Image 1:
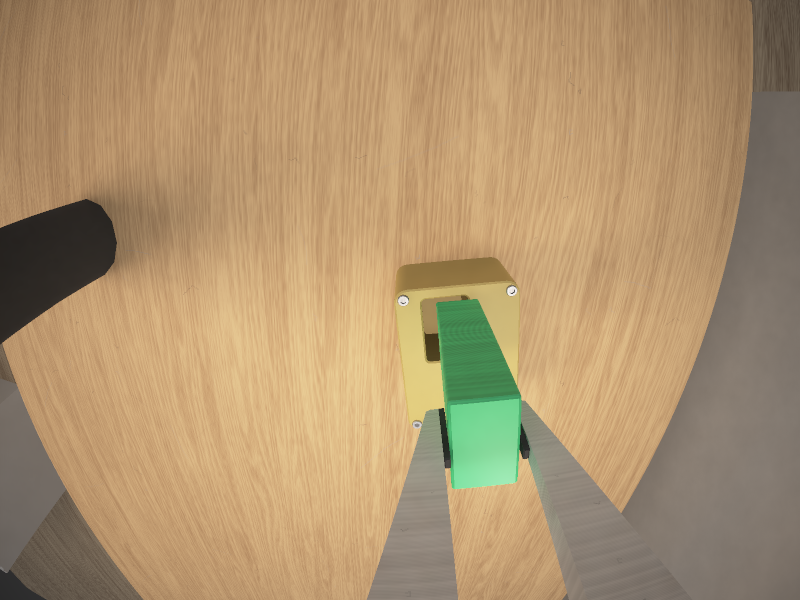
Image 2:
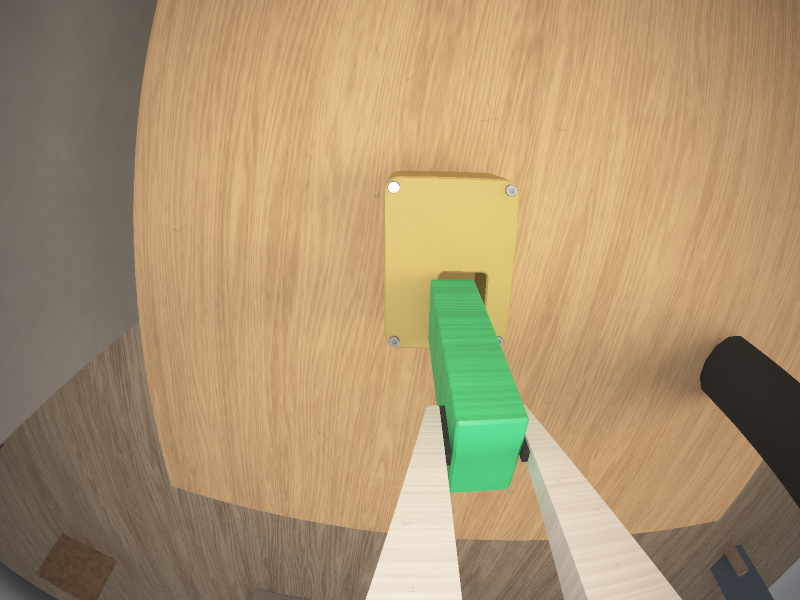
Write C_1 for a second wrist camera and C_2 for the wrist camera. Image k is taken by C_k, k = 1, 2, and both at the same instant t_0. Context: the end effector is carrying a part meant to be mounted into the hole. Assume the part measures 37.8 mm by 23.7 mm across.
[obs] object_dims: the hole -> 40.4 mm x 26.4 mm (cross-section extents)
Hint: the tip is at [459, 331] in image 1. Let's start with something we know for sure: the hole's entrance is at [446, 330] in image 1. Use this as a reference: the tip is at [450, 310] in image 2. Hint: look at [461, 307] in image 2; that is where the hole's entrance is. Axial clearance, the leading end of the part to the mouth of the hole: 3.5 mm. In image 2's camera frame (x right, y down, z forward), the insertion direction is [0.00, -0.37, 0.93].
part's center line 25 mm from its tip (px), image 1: [463, 349]
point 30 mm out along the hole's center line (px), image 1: [452, 356]
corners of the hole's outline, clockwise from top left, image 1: [421, 300], [468, 295], [470, 358], [426, 362]
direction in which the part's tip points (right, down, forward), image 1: [0.04, -0.29, 0.96]
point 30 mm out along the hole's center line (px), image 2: [469, 330]
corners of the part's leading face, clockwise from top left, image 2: [432, 280], [472, 280], [466, 337], [429, 337]
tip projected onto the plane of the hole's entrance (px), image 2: [449, 307]
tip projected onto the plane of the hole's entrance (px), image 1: [458, 329]
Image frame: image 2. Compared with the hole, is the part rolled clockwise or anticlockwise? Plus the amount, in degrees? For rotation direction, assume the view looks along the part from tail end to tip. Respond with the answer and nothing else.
0°
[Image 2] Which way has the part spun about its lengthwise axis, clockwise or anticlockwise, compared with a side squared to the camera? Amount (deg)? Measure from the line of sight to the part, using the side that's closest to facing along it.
16° clockwise
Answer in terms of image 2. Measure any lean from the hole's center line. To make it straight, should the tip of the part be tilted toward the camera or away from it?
The tip should be tilted 6° away from the camera.
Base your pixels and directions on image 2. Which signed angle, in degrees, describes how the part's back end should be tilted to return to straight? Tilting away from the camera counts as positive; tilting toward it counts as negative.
-6°
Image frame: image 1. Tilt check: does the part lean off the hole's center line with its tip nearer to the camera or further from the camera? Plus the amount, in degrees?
6° further
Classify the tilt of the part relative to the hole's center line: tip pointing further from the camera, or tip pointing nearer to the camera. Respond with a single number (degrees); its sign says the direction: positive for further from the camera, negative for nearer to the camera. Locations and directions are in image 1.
6
